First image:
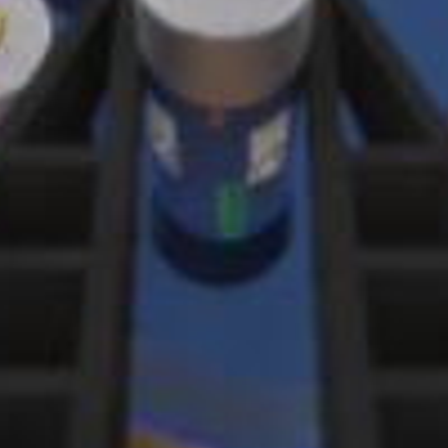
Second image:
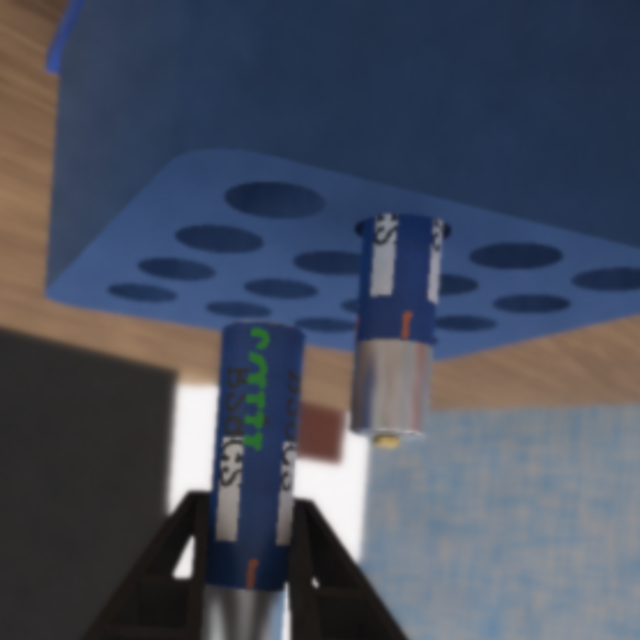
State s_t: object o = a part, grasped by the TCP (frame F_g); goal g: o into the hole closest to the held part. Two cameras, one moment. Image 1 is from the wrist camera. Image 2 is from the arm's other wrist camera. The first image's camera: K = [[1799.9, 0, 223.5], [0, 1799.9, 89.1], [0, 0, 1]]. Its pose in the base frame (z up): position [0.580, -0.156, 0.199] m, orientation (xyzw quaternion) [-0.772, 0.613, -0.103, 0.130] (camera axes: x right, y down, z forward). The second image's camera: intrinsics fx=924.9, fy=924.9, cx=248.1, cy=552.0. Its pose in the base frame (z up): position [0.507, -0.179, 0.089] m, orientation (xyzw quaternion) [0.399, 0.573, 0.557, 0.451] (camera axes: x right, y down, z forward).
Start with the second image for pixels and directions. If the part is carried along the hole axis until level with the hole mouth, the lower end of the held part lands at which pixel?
(273, 197)
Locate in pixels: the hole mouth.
(274, 201)
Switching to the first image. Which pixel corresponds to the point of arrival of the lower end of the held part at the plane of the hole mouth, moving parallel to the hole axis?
(224, 228)
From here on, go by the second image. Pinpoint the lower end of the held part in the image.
(264, 330)
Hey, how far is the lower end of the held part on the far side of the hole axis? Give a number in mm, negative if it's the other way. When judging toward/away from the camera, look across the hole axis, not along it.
-1.2
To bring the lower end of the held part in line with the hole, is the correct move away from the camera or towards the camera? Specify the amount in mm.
away, 1.2 mm
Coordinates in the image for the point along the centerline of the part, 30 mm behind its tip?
(246, 570)
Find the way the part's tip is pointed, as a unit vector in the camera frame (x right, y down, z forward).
[0.07, -1.00, -0.03]
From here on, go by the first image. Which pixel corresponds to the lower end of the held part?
(224, 175)
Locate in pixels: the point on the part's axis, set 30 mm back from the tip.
(224, 39)
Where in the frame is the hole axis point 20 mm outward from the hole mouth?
(220, 146)
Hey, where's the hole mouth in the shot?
(221, 215)
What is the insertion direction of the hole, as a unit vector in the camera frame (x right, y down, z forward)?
[0.00, 0.33, 0.94]
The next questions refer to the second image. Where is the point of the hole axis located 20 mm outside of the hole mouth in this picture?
(263, 361)
